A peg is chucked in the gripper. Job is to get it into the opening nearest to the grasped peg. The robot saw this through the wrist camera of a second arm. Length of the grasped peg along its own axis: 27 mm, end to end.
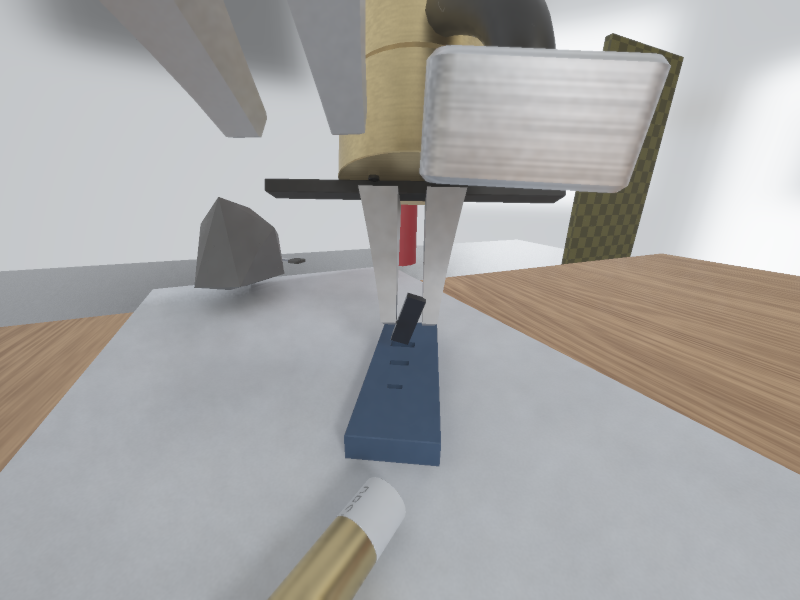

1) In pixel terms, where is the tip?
[399, 340]

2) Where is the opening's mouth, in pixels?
[399, 362]

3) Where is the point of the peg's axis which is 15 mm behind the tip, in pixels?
[408, 317]

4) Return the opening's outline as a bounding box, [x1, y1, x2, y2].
[389, 360, 409, 365]

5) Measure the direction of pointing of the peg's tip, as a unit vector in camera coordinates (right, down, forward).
[-0.29, 0.78, 0.55]

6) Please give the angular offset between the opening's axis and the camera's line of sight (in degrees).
58

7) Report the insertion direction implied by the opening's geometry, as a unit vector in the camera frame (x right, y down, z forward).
[-0.02, 0.94, 0.33]

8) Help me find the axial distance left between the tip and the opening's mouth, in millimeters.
12

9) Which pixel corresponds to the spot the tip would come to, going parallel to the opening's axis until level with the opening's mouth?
[399, 361]

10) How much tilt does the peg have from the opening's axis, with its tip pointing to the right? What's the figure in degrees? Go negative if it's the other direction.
-16

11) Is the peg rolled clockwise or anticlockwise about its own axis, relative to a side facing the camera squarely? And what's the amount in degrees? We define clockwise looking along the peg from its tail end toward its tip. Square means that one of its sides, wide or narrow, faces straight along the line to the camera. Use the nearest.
9 degrees anticlockwise

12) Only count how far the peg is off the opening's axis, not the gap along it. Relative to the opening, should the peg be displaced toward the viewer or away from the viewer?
Toward the viewer

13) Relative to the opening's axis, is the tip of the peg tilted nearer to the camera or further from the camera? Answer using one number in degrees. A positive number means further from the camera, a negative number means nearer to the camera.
15

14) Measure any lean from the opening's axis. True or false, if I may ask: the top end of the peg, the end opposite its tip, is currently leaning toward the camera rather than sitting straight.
True
